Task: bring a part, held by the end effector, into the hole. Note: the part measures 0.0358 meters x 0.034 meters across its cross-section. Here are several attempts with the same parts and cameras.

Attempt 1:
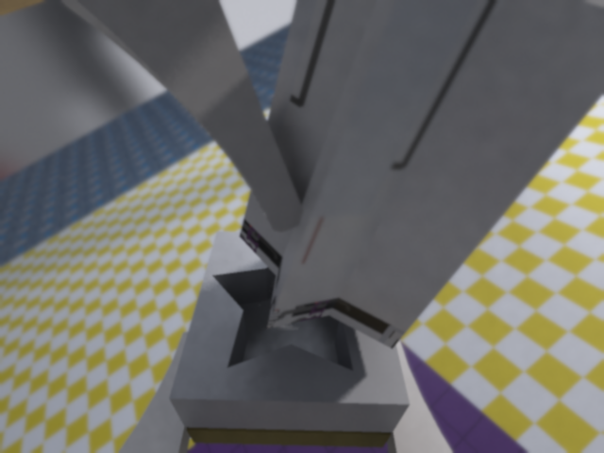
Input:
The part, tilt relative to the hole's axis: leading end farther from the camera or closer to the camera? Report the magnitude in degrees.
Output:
Closer, 5°

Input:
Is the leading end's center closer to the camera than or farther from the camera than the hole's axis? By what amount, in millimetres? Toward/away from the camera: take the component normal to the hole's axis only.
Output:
Farther, 1.8 mm

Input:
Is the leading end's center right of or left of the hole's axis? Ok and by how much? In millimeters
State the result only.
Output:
Right, 5.9 mm
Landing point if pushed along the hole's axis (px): [320, 294]
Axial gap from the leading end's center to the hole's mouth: 5.6 mm

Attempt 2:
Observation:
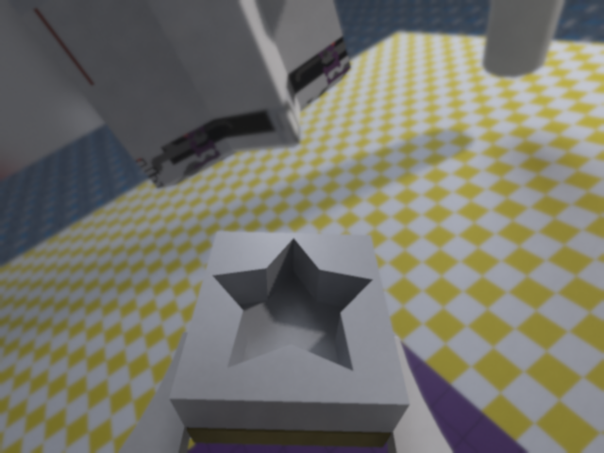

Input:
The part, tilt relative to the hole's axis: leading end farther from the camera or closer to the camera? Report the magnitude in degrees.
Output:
Closer, 3°

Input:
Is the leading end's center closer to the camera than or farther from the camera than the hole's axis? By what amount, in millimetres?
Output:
Farther, 11.0 mm

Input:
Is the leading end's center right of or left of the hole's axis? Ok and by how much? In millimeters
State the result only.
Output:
Left, 6.9 mm
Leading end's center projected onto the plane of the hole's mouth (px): [259, 261]
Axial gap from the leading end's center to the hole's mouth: 33.3 mm

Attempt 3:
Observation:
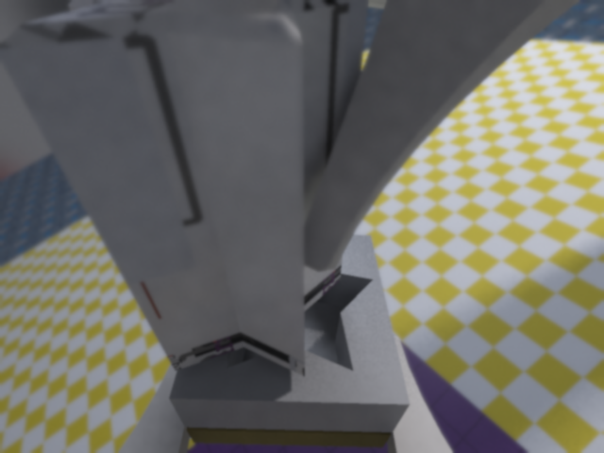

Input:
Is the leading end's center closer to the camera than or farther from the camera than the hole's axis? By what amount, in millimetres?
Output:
Closer, 1.3 mm

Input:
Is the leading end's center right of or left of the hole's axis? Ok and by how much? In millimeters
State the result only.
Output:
Left, 8.1 mm
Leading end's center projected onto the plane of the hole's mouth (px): [253, 305]
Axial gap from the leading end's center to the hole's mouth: 0.8 mm

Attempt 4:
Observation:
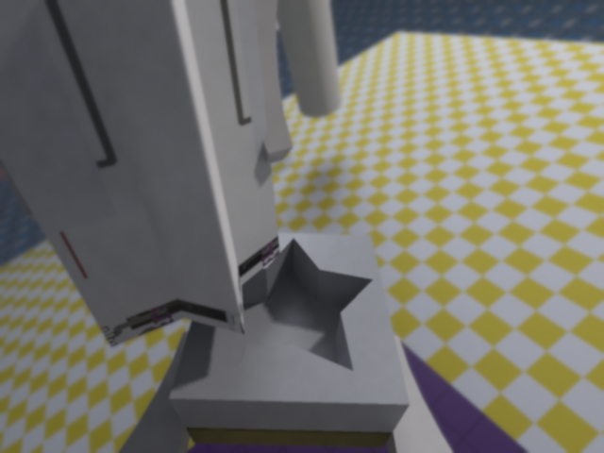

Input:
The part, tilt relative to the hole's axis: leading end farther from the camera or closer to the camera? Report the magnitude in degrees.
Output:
Closer, 8°

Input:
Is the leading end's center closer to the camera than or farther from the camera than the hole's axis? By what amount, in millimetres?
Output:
Farther, 5.3 mm

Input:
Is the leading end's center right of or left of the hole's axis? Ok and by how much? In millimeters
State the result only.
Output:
Left, 19.4 mm
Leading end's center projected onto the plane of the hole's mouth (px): [198, 293]
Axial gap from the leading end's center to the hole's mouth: 3.3 mm

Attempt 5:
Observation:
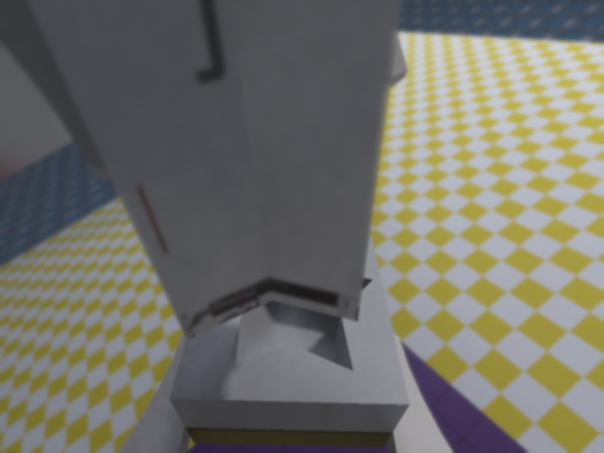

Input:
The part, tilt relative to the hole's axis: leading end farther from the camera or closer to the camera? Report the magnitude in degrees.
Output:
Closer, 1°

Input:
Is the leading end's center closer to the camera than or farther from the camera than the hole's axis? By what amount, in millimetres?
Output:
Closer, 4.3 mm

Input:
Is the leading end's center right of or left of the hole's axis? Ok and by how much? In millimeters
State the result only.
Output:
Left, 4.1 mm
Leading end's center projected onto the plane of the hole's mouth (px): [272, 316]
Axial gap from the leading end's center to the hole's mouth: 17.6 mm

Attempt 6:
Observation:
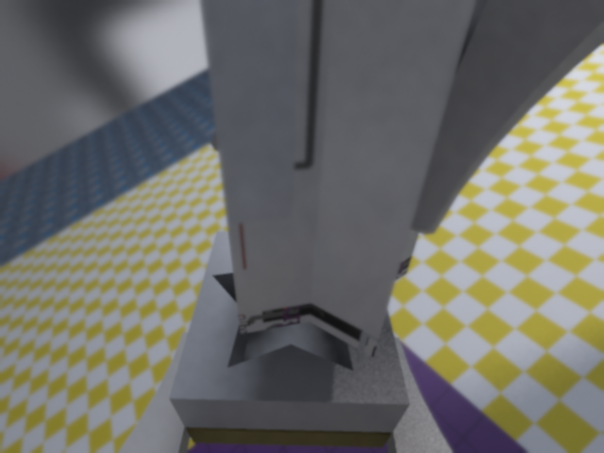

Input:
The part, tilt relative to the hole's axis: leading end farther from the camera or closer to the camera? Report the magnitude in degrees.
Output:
Closer, 5°

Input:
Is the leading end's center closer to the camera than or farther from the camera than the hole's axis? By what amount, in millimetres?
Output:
Farther, 0.5 mm

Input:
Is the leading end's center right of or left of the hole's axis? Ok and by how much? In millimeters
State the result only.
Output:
Right, 4.9 mm
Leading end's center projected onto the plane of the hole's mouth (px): [315, 298]
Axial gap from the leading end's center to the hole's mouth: 4.6 mm

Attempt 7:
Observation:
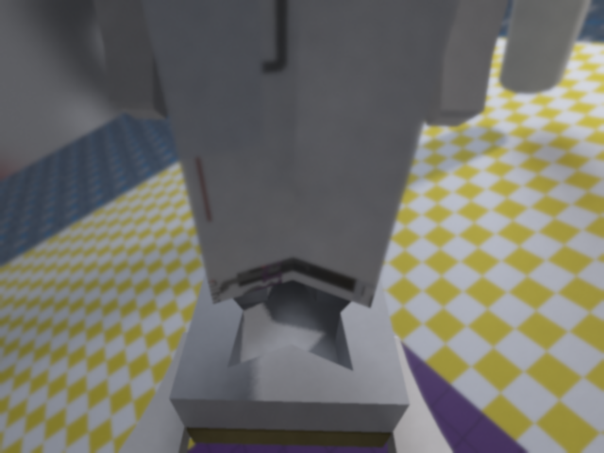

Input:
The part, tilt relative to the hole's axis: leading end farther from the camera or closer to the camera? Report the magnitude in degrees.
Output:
0°

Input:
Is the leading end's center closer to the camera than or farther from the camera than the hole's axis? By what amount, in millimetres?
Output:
0.0 mm

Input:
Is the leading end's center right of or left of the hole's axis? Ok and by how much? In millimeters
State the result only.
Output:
0.0 mm
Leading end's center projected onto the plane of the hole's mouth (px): [292, 298]
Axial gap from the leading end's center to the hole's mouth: 17.2 mm

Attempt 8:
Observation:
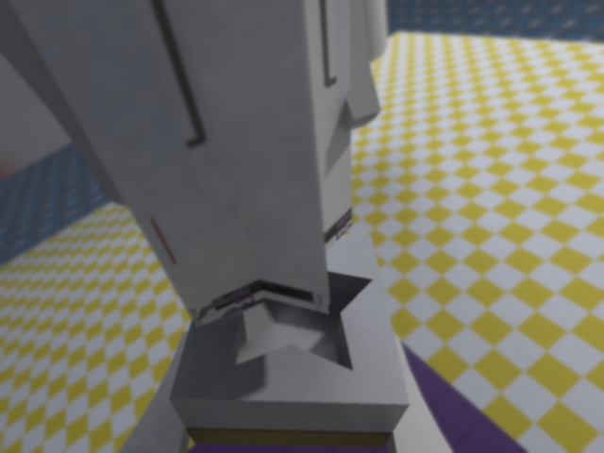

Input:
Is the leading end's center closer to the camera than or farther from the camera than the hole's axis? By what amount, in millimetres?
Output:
Farther, 3.0 mm

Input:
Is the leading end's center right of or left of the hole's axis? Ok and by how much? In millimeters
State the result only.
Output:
Left, 5.0 mm
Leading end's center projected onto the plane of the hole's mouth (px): [268, 287]
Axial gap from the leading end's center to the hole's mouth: 9.0 mm
